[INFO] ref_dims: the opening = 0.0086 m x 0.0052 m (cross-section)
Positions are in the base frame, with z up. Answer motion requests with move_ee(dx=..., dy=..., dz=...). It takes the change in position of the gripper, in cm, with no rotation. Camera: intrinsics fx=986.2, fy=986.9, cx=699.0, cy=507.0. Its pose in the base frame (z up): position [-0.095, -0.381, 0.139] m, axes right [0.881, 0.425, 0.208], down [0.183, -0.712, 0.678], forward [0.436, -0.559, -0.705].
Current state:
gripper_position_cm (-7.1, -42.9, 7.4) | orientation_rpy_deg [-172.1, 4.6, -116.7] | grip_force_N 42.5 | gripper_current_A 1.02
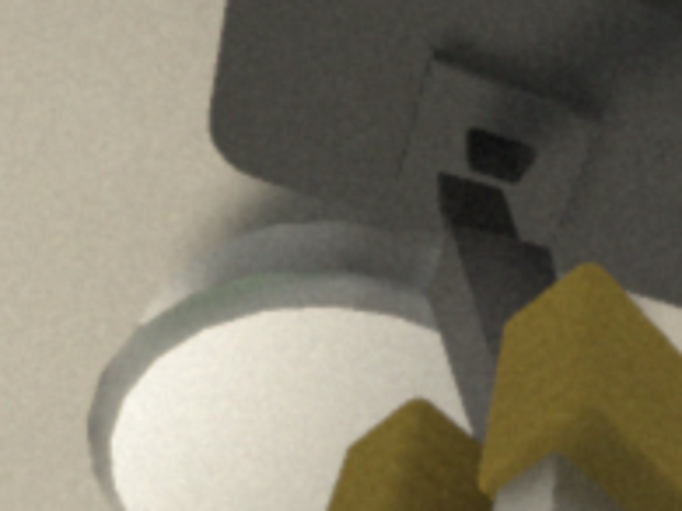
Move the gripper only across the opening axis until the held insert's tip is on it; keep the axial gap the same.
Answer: move_ee(dx=0.3, dy=0.3, dz=0.0)
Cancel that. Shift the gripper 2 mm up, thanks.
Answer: move_ee(dx=0.0, dy=0.0, dz=0.2)
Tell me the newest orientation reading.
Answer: [-172.1, 4.6, -116.7]
